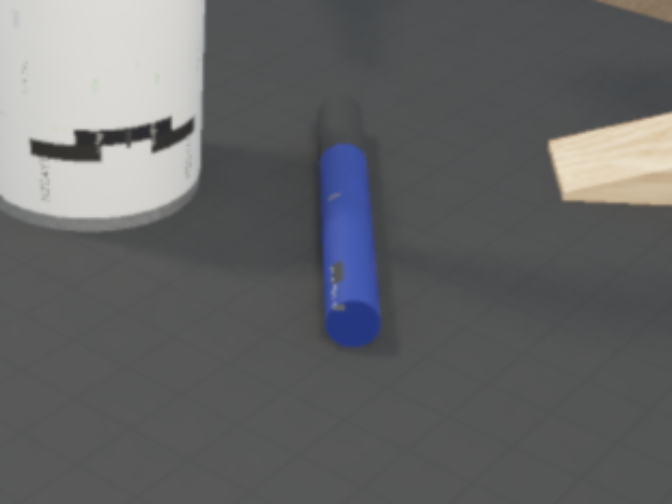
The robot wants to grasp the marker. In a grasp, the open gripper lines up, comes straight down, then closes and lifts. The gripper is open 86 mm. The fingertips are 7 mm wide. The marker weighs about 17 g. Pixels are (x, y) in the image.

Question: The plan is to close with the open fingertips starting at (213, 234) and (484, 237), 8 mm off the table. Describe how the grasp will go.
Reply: It's held firmly, and lifts cleanly.
